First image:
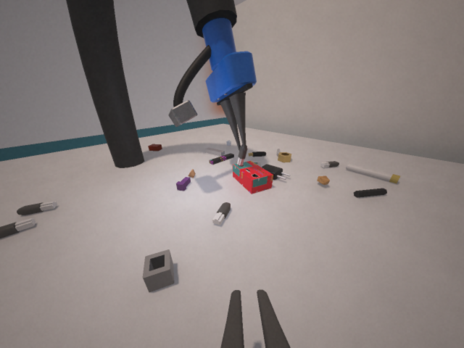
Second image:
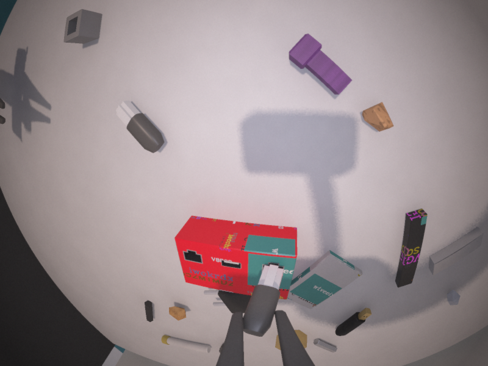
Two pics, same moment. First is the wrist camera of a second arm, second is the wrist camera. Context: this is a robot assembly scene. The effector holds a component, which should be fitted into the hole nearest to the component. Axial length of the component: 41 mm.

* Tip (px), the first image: (239, 164)
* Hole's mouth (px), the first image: (241, 165)
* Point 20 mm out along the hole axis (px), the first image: (241, 156)
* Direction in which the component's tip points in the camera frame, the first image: [-0.19, 0.86, 0.48]
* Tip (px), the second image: (273, 269)
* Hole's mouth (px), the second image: (272, 270)
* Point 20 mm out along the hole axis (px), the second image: (269, 295)
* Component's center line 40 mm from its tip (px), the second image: (253, 330)
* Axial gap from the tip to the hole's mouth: 2.5 mm
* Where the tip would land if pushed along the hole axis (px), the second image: (274, 267)
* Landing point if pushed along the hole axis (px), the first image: (239, 165)

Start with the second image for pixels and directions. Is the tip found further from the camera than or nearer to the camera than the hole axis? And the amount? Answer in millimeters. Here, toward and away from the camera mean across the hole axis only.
Nearer, 2.9 mm

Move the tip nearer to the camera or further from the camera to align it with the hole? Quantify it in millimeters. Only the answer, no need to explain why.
Further, 2.9 mm

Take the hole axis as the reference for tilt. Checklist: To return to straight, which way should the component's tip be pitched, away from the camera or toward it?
The tip should be pitched 9.7° away from the camera.

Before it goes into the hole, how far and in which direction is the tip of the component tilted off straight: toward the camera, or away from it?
9.7° toward the camera

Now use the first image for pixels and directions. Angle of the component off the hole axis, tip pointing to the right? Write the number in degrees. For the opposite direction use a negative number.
-12.1

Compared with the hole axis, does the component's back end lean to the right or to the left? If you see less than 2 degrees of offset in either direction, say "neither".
Right
